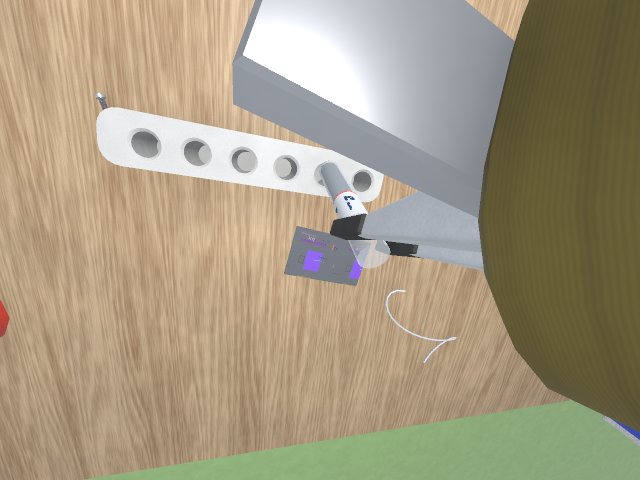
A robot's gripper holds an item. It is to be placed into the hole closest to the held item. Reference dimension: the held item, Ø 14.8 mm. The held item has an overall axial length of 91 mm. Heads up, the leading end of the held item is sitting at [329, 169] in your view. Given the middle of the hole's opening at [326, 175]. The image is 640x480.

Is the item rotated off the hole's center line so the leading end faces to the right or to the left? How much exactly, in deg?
right, 1°

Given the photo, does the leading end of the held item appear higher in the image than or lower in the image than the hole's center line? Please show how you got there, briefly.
Leading end at [329, 169], hole at [326, 175]
Gap along the axis ≈ 4.7 mm
Pushed straight in, it lands at [327, 169]
Its miss has a component of 6.0 px toward the top of the picture
Scale that way ≈ 1.42 px/mm
Offset = 6.0 / 1.42 = 4.2 mm
Answer: higher

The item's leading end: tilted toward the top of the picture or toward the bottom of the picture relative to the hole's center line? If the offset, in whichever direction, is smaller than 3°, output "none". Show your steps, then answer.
Leading end at [329, 169]
50 mm back along its center line: [347, 206]
If it were straight, that would be at [352, 172]
The difference has a component of 34.1 px toward the bottom of the picture
At about 1.88 px/mm, that's 34.1 / 1.88 = 18.1 mm
Its rear end leans asin(18.1 / 50) = 21° that way, so its leading end points toward the top of the picture
Answer: up
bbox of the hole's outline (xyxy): [316, 164, 336, 186]
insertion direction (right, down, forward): [-0.21, -0.29, 0.93]
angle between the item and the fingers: 39°
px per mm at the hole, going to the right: 1.3
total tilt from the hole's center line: 21°
